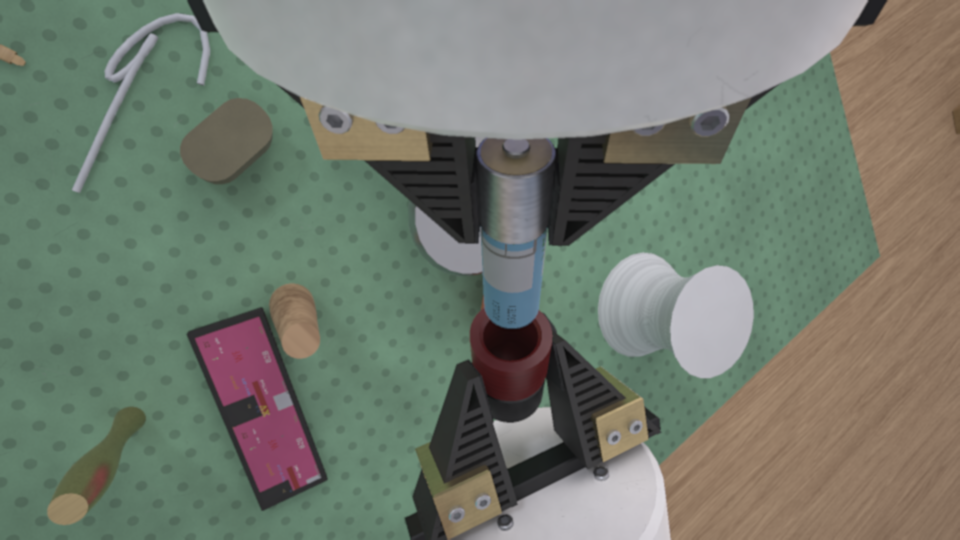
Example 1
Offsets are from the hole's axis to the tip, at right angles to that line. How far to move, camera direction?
3.1 mm toward the camera.
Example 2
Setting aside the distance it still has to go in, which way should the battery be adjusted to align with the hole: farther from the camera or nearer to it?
Nearer
